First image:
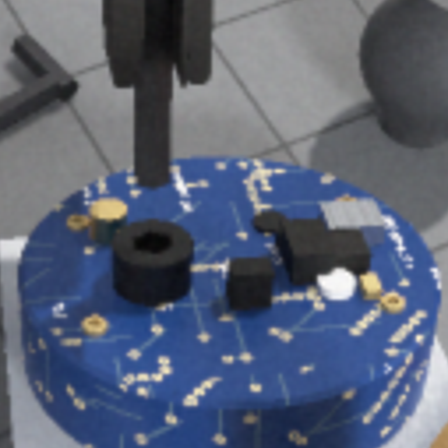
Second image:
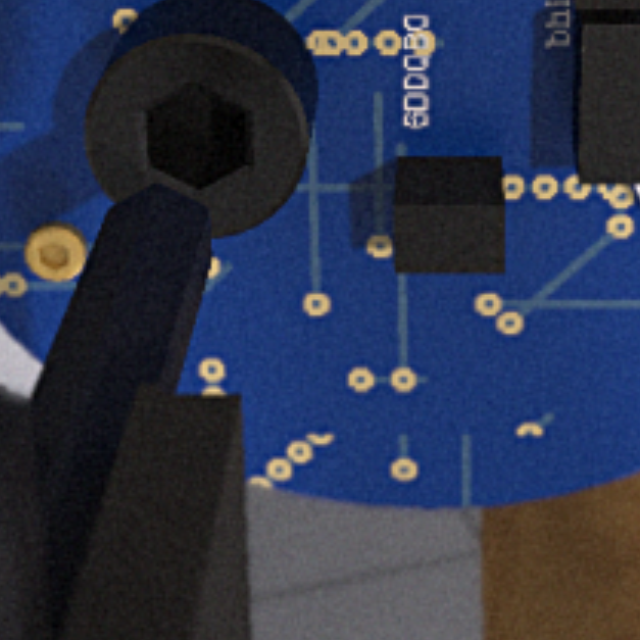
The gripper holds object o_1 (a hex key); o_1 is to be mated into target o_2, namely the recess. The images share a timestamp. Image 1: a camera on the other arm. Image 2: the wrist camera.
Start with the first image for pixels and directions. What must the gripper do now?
It's lined up and straight, so guide it straight in.
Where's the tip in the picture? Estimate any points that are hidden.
(152, 180)
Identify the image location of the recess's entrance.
(152, 240)
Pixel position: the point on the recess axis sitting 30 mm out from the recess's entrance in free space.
(154, 81)
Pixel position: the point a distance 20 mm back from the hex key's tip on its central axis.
(153, 70)
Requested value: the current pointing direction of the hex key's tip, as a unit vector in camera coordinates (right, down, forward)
[-0.02, 0.78, 0.62]
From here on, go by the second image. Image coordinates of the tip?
(161, 231)
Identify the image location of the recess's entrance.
(195, 141)
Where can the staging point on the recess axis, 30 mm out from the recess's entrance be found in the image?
(102, 417)
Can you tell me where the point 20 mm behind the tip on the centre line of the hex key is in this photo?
(89, 441)
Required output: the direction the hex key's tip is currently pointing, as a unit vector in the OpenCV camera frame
[0.00, -0.32, 0.95]
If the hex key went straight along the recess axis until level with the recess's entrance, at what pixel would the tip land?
(192, 141)
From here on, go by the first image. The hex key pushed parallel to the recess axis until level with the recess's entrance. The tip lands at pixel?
(151, 240)
